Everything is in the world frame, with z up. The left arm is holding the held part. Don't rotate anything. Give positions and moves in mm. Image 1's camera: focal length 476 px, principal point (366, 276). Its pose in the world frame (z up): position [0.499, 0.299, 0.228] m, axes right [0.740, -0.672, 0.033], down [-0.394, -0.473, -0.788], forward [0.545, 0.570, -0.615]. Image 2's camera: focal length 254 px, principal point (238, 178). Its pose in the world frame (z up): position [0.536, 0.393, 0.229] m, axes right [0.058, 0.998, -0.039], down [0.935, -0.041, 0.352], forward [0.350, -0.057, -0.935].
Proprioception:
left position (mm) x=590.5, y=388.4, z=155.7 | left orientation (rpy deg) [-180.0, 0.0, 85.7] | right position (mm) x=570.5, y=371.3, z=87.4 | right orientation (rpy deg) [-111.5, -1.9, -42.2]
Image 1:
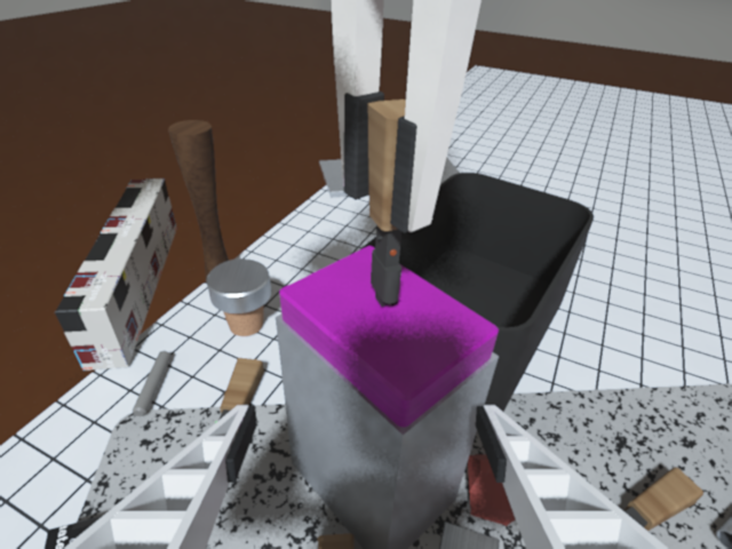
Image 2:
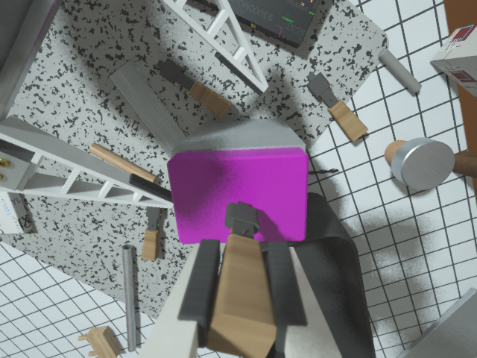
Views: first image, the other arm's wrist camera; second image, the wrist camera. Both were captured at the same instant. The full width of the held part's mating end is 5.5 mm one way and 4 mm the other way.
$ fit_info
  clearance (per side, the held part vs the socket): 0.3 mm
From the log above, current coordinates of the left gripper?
x=590.5, y=388.4, z=155.7

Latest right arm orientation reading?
[-111.5, -1.9, -42.2]

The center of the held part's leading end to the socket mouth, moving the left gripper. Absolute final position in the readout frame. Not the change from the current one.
x=595.0, y=388.6, z=154.0

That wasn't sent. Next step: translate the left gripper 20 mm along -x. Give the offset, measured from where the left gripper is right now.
x=-20.0, y=0.0, z=0.0
